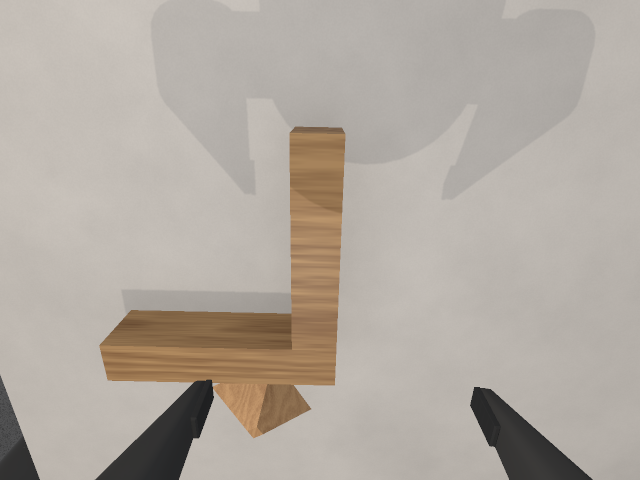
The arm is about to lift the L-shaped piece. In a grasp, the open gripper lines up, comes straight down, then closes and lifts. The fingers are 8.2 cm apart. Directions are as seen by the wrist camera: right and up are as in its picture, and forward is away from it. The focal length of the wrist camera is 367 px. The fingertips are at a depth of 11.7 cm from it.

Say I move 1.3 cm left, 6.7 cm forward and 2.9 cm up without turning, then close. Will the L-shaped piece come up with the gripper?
Yes.

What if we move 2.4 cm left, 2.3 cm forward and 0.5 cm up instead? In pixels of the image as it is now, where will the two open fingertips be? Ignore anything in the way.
(169, 350) and (384, 356)

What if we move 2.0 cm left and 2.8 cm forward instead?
(182, 358) and (391, 364)

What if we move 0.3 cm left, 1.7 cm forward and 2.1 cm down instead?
(218, 428) and (444, 434)

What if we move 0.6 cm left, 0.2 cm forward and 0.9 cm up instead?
(196, 356) and (449, 363)

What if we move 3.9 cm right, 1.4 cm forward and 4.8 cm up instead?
(334, 236) and (564, 243)
